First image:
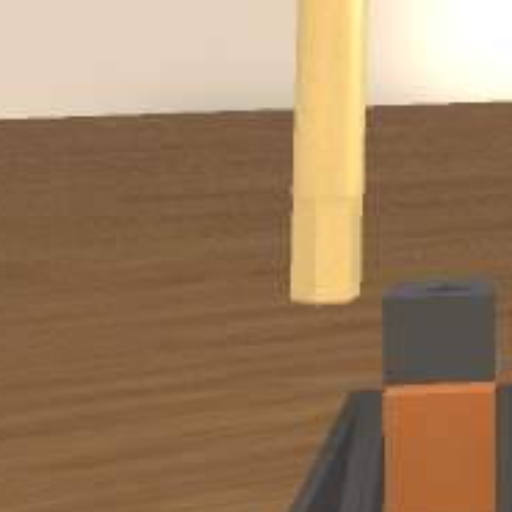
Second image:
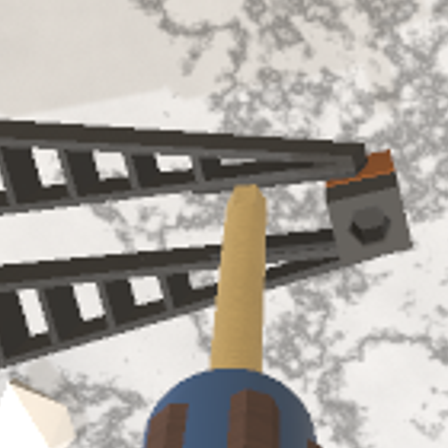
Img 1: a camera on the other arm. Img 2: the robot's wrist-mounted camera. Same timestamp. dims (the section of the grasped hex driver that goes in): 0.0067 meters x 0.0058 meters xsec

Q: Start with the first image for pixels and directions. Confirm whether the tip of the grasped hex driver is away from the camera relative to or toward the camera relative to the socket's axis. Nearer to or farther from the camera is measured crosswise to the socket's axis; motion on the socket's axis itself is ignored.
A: Toward

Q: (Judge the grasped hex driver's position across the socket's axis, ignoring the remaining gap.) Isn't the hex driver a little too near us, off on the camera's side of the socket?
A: Yes

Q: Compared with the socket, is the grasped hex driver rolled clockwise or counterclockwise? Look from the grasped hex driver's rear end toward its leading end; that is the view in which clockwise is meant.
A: Clockwise

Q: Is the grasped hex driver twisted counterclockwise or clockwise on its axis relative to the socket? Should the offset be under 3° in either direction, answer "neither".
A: Clockwise

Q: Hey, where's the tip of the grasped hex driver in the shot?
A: [325, 300]

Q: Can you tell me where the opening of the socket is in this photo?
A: [441, 287]

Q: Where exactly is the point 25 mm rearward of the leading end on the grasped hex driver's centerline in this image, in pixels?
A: [331, 37]

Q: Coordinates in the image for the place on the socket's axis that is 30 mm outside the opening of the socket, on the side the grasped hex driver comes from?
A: [436, 15]

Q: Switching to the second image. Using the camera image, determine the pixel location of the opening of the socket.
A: [370, 226]

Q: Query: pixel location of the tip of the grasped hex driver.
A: [247, 200]

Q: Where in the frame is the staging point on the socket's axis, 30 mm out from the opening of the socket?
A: [381, 289]

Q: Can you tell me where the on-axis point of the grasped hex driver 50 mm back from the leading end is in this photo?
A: [238, 325]

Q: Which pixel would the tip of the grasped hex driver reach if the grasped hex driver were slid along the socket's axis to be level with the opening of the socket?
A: [247, 197]

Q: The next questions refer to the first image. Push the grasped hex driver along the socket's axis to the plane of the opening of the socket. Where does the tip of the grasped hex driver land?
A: [325, 320]

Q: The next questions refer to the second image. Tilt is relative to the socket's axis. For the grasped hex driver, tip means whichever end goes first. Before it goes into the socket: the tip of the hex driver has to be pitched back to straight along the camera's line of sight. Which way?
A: Away from the lens

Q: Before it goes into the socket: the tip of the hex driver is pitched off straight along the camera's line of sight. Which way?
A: Toward the lens

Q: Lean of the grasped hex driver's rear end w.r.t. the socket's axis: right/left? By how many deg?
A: 0°
